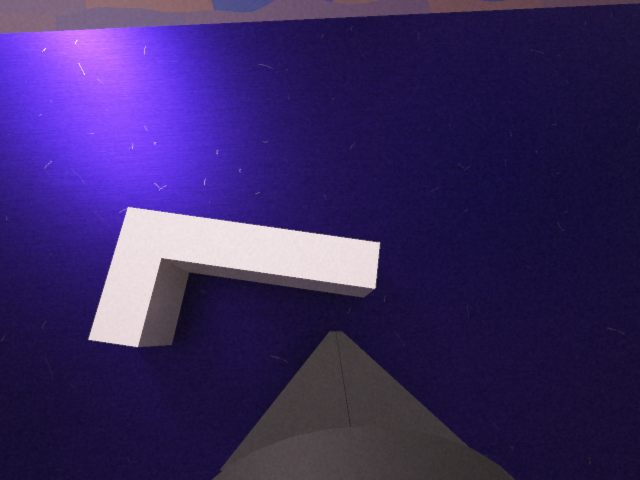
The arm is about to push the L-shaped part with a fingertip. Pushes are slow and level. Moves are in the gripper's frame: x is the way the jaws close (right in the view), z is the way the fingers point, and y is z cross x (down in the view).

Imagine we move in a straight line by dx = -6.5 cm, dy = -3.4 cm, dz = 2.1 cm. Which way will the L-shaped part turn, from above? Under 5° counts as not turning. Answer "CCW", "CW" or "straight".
straight
